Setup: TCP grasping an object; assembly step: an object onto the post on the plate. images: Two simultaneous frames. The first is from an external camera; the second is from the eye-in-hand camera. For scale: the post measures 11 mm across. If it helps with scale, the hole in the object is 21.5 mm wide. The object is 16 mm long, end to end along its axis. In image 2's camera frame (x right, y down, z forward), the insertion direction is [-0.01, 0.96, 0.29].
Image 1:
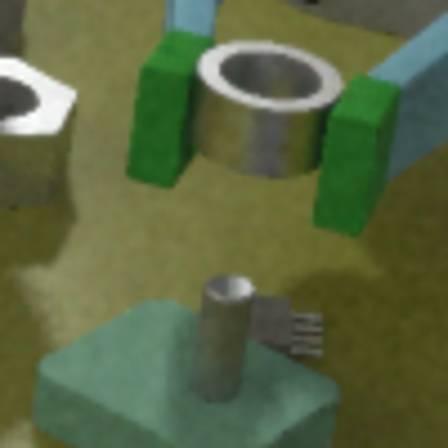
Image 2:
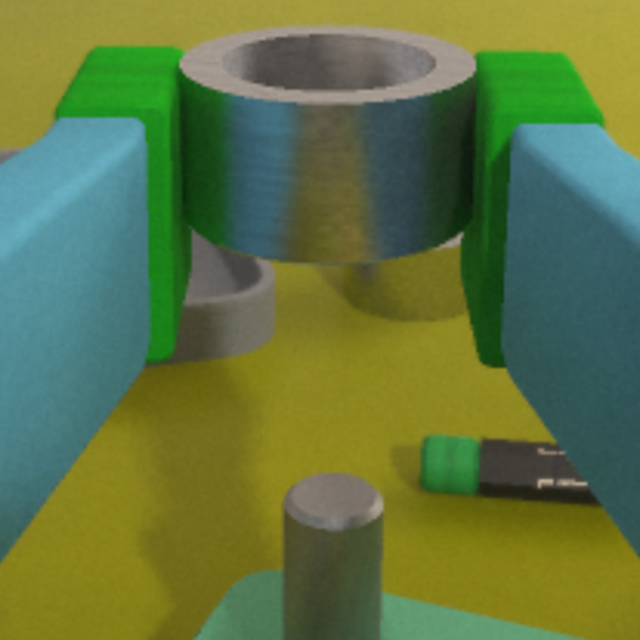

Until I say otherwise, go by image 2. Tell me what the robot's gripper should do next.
It's lined up and straight, so push it straight on.
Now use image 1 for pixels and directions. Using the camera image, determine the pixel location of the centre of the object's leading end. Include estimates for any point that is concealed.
(259, 143)
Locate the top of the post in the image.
(230, 285)
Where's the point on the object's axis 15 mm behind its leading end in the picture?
(270, 78)
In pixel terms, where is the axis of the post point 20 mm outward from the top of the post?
(243, 203)
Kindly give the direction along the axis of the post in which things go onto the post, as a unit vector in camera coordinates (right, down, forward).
[-0.13, 0.84, 0.53]
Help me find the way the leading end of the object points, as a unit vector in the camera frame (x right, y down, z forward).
[-0.14, 0.83, 0.53]
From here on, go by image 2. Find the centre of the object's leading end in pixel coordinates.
(327, 210)
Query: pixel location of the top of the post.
(333, 495)
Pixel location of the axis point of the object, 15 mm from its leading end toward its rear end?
(328, 68)
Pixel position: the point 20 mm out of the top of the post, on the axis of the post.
(336, 328)
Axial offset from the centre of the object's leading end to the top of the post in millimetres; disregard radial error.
33.8 mm
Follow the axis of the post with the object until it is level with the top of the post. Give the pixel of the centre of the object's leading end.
(323, 501)
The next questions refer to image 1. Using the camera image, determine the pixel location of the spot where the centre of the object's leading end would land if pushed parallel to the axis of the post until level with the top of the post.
(236, 284)
